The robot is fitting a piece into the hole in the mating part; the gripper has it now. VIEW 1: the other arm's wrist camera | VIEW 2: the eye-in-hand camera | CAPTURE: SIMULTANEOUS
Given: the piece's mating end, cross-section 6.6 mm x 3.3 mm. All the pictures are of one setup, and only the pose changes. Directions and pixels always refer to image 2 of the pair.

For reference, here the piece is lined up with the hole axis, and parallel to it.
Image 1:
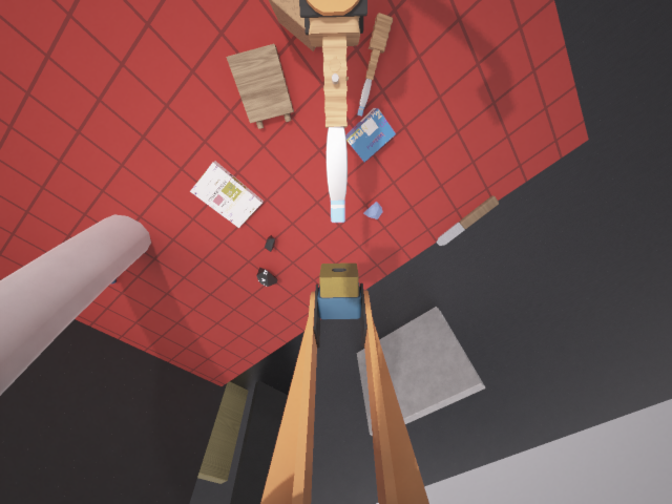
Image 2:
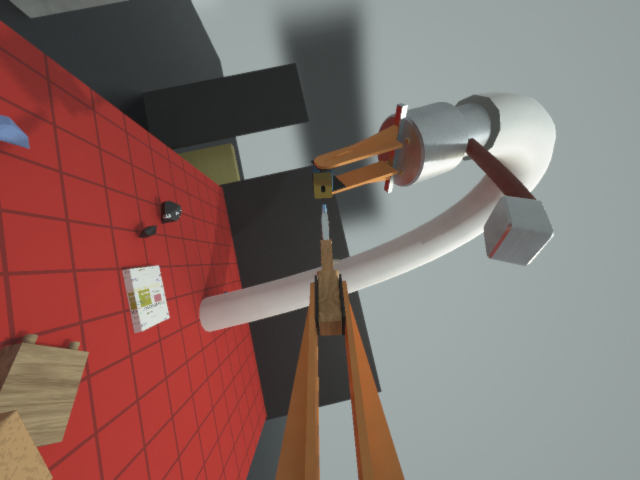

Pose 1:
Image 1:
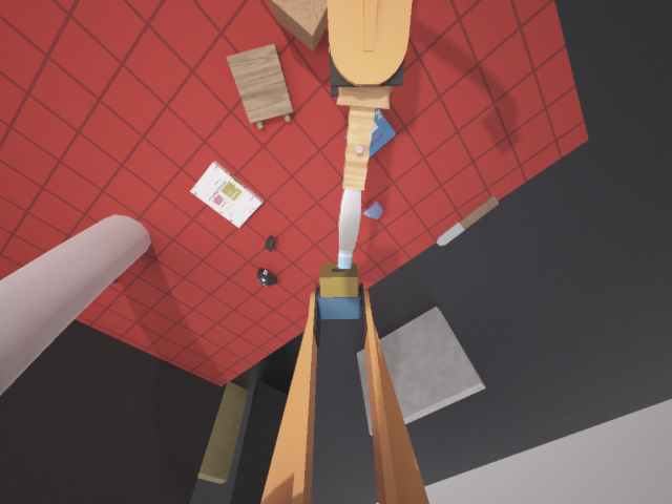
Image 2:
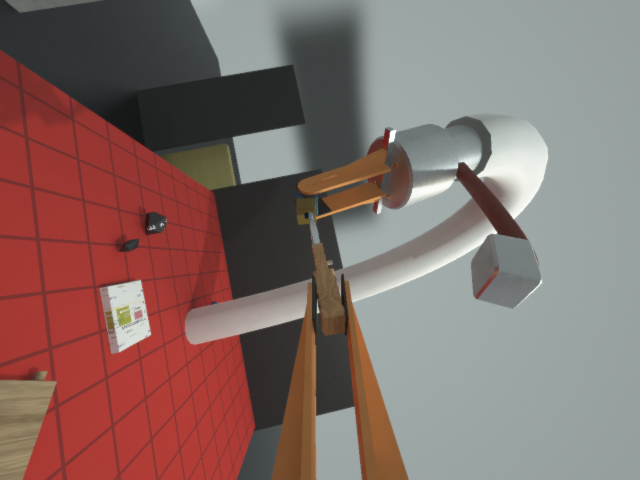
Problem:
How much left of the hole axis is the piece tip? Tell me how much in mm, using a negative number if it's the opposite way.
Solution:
-3.2
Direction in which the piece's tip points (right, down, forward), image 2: [-0.15, -0.63, 0.76]

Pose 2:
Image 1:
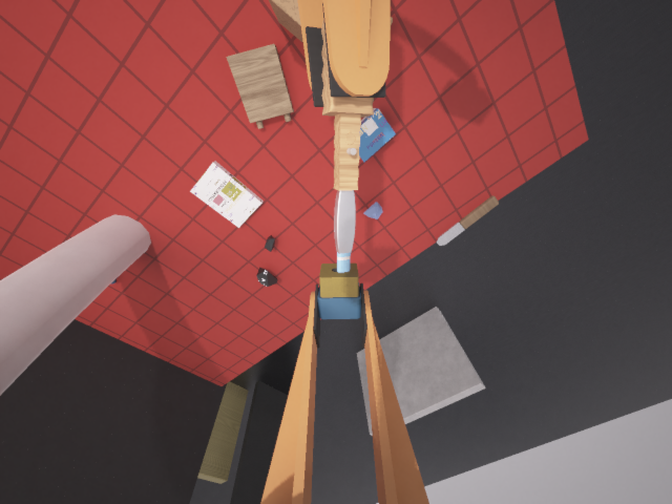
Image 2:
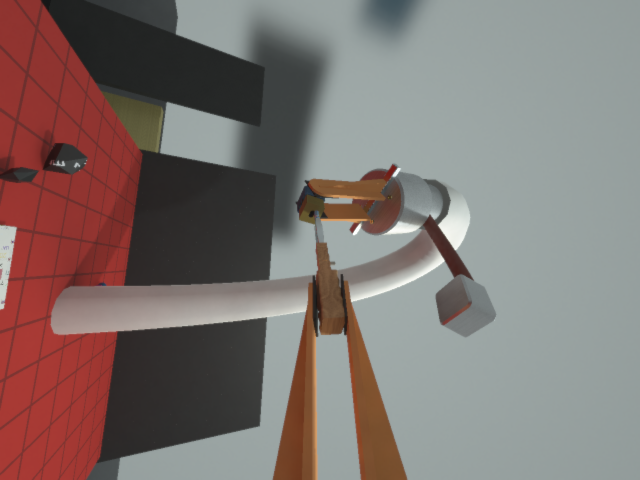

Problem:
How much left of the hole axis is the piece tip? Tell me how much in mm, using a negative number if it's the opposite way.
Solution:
-3.7
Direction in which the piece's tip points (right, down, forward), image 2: [-0.10, -0.65, 0.75]

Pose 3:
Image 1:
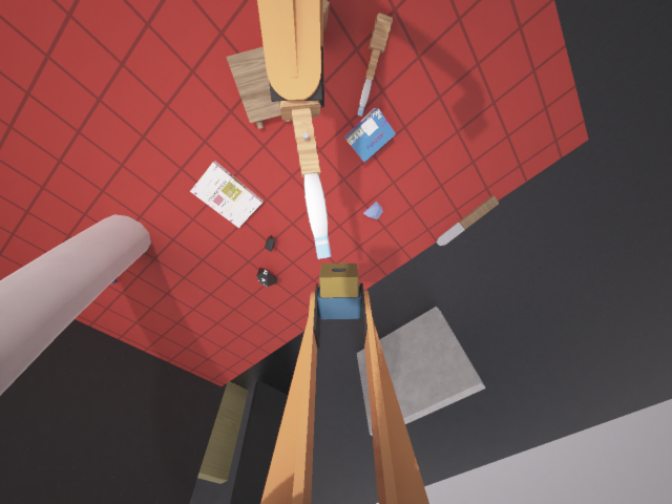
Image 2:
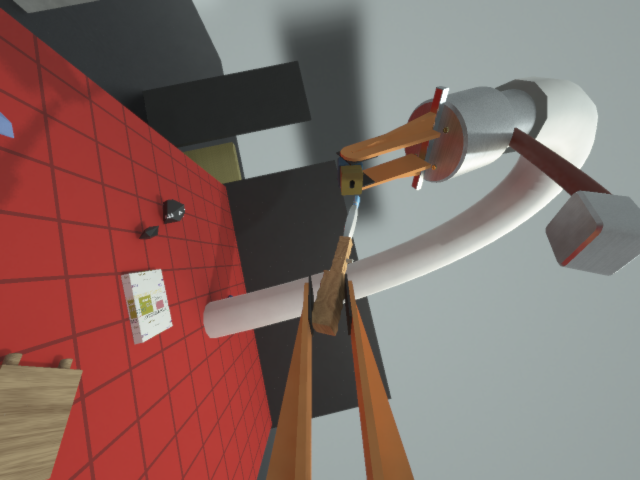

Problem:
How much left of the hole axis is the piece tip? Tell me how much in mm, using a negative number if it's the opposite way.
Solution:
-1.7

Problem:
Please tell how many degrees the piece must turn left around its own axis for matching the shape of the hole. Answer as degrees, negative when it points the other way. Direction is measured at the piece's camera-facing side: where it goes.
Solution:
-10
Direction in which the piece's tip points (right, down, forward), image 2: [0.27, -0.79, 0.55]
